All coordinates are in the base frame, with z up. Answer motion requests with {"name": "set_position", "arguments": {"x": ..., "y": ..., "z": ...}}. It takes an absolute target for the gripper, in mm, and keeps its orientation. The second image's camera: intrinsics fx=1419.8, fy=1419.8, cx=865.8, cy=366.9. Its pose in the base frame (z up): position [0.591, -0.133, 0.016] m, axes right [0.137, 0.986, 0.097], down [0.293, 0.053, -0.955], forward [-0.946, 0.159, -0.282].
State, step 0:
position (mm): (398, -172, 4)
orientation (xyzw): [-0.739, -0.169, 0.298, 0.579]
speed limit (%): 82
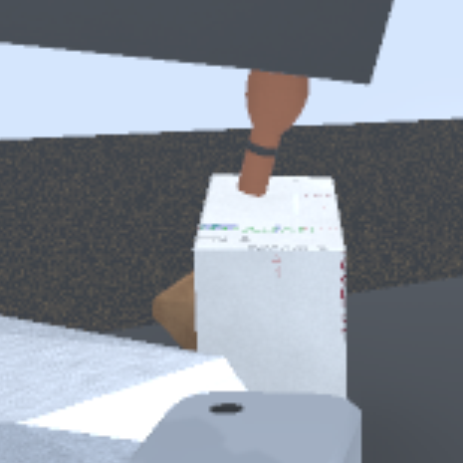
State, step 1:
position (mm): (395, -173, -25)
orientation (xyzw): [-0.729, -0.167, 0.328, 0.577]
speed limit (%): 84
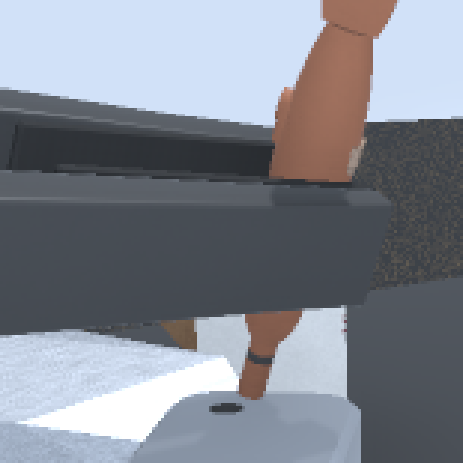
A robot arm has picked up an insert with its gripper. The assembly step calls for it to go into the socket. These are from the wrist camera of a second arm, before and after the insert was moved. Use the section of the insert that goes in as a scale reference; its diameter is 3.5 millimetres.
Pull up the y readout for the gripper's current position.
-173 mm
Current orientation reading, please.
[-0.729, -0.167, 0.328, 0.577]
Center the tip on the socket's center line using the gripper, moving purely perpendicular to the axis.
{"name": "set_position", "arguments": {"x": 400, "y": -175, "z": -25}}
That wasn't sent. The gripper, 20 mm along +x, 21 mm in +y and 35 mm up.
{"name": "set_position", "arguments": {"x": 415, "y": -152, "z": 10}}
